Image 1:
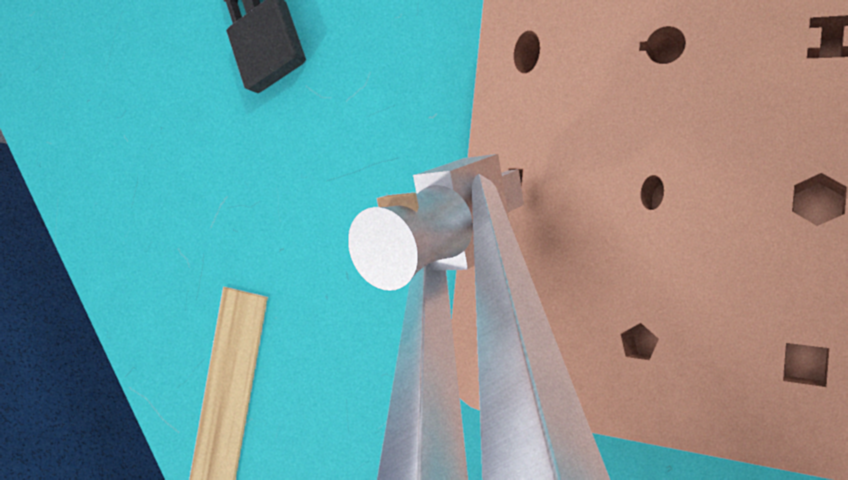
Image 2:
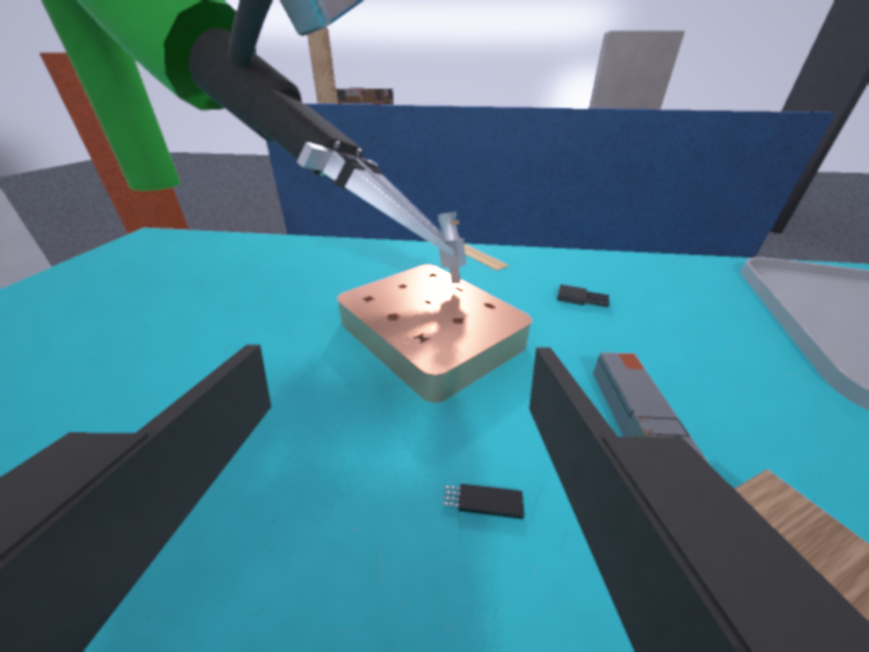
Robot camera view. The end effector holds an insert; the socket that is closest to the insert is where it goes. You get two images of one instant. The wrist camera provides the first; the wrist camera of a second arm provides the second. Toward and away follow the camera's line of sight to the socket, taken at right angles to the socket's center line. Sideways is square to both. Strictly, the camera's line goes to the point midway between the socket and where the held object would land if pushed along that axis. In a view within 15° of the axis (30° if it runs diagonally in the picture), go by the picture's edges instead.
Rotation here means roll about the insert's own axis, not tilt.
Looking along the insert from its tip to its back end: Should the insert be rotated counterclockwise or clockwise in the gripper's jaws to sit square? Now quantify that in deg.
Clockwise, 29 deg
